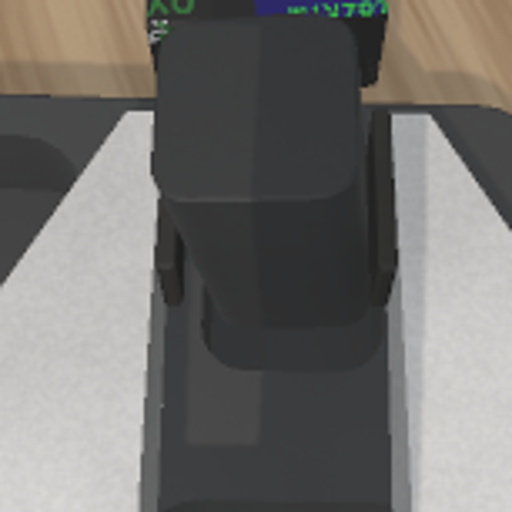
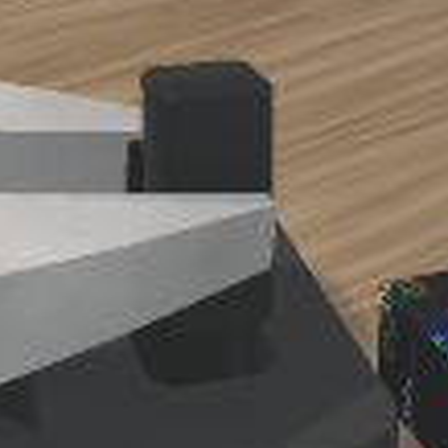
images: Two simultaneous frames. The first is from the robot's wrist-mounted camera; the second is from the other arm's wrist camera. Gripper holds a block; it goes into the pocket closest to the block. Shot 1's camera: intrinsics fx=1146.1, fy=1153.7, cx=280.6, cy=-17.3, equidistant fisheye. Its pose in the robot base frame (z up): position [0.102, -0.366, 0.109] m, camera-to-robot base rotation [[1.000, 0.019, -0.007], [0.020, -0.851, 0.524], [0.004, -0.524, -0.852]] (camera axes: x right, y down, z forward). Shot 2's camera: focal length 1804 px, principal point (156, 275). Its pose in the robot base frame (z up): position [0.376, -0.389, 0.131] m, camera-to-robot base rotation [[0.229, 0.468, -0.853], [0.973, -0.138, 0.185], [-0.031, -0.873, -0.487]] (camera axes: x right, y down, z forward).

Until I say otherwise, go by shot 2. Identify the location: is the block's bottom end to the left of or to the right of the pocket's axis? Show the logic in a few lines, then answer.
Lower end at (209, 306), pocket at (202, 345)
Gap along the axis ≈ 7.9 mm
Pushed straight in, it lands at (210, 344)
Its miss has a component of 8.1 px to the right
Scale that way ≈ 5.47 px/mm
Offset = 8.1 / 5.47 = 1.5 mm
=> right
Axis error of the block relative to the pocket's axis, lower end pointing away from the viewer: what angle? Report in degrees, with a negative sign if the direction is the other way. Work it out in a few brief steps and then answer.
Lower end at (209, 306)
30 mm back along its center line: (206, 149)
If it were straight, that would be at (206, 156)
The difference has a component of 7.8 px away from the viewer
At about 2.47 px/mm, that's 7.8 / 2.47 = 3.2 mm
Its top leans asin(3.2 / 30) = 6° that way, so its lower end points toward the viewer
=> -6
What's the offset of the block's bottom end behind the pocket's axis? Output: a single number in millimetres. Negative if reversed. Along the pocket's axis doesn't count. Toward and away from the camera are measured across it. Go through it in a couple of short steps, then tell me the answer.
Shot 2: lower end at (209, 306), pocket at (202, 345)
Shot 1: lower end at (293, 254), pocket at (293, 283)
Let g be the gap along the axis, d the offset away from shot 2's camera, and s the offset to the right in shot 2
s ≈ 1.5 mm
In shot 2 it looks 7.0 mm out along the axis: 0.85 g + 0.52 d = 7.0
In shot 1 it looks -0.1 mm across the axis (right is positive): -0.98 d + 0.21 s = -0.1
Solving: g = 8.0 mm, d = 0.4 mm
=> 0.4
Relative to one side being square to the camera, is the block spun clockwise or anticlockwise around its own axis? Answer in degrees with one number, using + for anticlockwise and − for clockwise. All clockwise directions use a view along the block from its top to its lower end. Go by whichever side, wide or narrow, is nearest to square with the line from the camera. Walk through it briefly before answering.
Across its lower end, its midline runs from (156, 313) to (262, 300)
Square to the camera, that would run from (154, 307) to (265, 305)
So it's rolled about 15° anticlockwise
=> 15
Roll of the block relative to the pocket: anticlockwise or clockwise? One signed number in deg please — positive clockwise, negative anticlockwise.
-1
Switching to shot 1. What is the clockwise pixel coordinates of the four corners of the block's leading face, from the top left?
(219, 186), (368, 181), (372, 326), (215, 330)
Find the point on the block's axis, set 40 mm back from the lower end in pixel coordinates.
(258, 117)
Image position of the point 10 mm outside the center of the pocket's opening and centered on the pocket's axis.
(294, 261)
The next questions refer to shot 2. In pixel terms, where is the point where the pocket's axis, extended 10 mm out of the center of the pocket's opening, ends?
(201, 298)
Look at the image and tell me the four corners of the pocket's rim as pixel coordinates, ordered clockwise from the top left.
(122, 322), (248, 304), (286, 370), (152, 390)
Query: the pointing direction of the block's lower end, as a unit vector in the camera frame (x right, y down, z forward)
[0.03, 0.92, 0.39]
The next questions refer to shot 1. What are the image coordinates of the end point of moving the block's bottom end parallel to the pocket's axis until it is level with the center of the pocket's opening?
(292, 273)
